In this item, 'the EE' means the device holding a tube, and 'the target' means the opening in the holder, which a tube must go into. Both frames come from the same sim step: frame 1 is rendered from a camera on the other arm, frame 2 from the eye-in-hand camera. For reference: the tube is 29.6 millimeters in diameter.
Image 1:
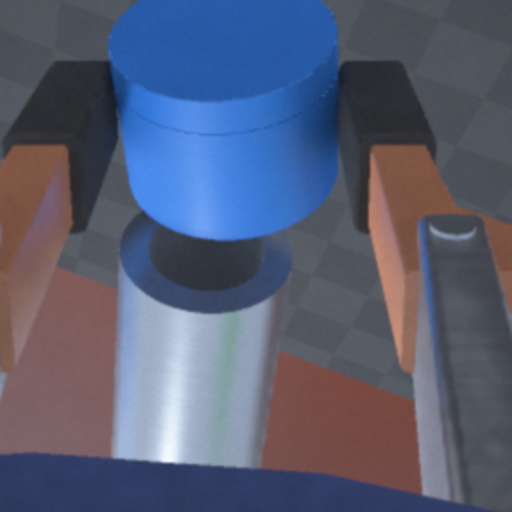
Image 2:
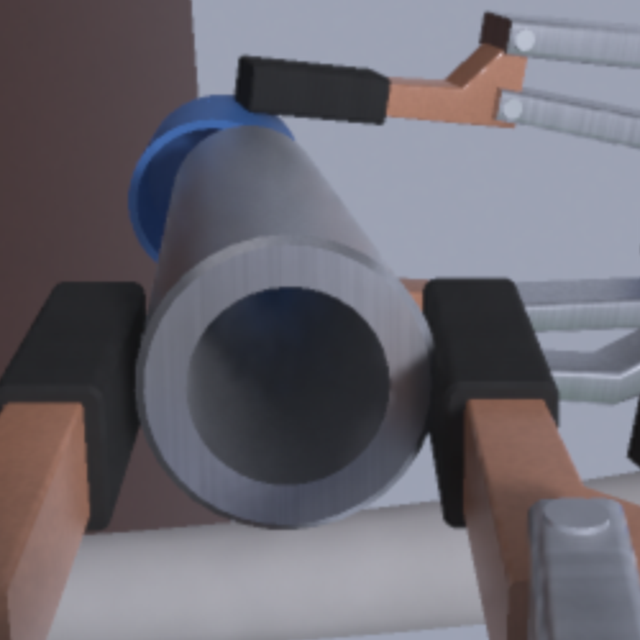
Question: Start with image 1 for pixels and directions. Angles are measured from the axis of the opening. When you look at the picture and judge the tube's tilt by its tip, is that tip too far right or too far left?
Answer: The tip is too far right.

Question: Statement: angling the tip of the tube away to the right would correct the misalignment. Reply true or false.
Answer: false

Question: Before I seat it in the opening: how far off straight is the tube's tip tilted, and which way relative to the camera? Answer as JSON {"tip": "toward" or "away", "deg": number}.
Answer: {"tip": "away", "deg": 3}

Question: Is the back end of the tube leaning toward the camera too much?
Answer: Yes

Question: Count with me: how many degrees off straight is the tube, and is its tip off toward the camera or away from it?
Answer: 3 degrees, away from the camera.

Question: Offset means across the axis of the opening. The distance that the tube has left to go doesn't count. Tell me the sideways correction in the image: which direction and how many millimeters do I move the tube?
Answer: Right, 5.9 mm

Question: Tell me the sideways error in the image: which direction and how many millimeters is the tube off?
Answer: Left, 5.9 mm

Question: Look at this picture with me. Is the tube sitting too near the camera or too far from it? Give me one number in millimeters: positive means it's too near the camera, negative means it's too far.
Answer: +6.4 mm
